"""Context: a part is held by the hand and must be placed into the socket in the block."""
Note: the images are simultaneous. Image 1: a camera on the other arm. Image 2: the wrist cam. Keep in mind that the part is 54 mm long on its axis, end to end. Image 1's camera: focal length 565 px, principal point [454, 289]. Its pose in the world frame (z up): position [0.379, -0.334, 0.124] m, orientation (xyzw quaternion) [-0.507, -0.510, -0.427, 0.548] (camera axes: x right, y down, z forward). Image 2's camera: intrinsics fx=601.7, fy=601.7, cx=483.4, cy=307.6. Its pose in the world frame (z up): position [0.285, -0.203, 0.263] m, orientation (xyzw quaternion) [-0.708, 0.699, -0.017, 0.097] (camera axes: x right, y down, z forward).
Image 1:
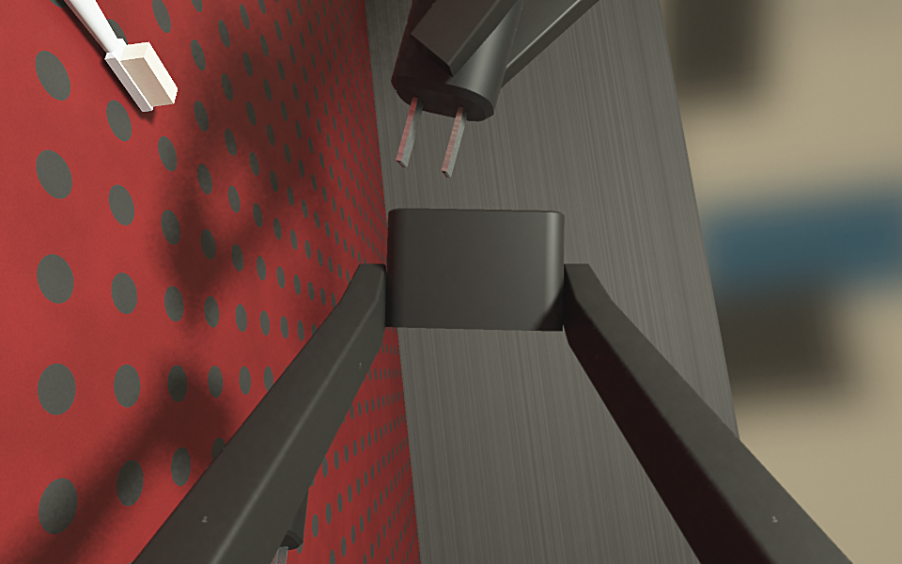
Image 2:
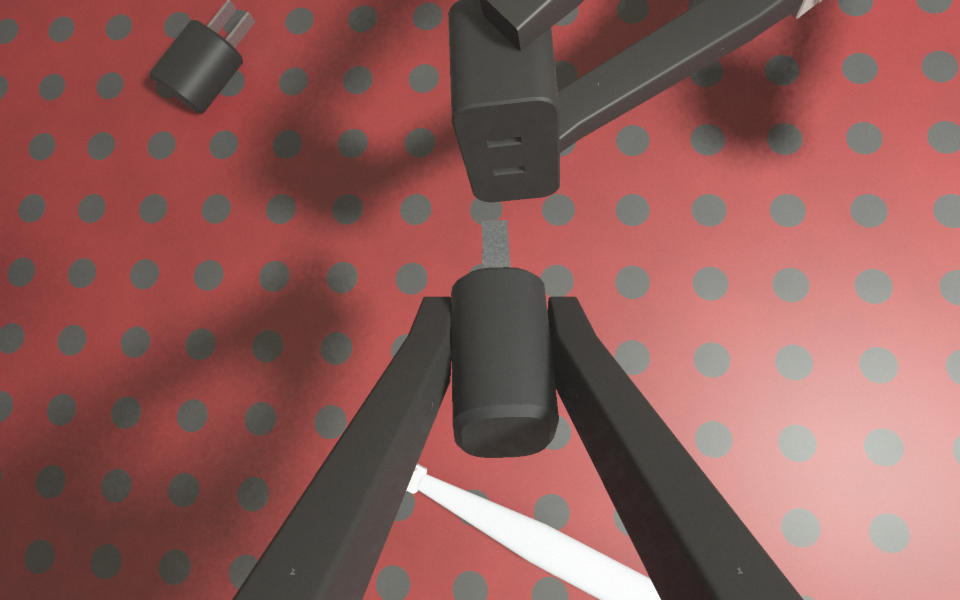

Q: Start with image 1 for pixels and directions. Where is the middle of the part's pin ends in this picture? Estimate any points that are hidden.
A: [423, 170]

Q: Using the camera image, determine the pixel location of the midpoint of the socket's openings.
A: [479, 217]

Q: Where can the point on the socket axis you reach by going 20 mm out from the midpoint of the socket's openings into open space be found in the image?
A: [480, 140]

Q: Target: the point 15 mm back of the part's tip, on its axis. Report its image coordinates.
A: [438, 116]

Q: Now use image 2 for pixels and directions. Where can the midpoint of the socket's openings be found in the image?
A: [506, 157]

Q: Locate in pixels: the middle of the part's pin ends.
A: [493, 237]

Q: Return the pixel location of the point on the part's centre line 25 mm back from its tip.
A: [498, 321]

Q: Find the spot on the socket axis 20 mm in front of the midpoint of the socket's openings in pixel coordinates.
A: [511, 234]

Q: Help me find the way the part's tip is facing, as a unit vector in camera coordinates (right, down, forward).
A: [-0.04, -0.85, 0.53]

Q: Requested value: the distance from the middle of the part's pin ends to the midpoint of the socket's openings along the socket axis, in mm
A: 13.5

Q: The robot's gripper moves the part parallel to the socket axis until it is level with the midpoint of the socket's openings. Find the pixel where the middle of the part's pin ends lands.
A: [491, 190]

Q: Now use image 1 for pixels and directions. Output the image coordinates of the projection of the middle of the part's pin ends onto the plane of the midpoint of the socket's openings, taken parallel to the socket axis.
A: [422, 220]

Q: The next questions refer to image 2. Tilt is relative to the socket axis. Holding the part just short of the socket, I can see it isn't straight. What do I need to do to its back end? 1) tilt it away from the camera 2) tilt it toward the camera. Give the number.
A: 1

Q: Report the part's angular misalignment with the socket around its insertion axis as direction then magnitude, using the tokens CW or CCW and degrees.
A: CW 7.6

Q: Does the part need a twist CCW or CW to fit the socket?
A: It needs a 7.6° twist CCW.

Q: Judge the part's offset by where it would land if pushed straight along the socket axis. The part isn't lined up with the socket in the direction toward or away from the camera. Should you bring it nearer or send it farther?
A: Nearer

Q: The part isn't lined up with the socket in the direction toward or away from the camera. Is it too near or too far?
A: Too far

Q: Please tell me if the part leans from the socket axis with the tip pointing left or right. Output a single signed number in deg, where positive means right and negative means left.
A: -0.4

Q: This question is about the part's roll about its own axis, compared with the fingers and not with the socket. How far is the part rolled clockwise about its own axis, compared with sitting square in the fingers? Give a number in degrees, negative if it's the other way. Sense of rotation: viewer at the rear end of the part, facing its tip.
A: -0.5

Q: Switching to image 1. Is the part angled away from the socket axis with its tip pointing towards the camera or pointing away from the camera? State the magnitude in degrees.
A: 2.1° away

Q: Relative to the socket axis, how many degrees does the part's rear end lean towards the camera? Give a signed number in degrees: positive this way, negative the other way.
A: 2.1
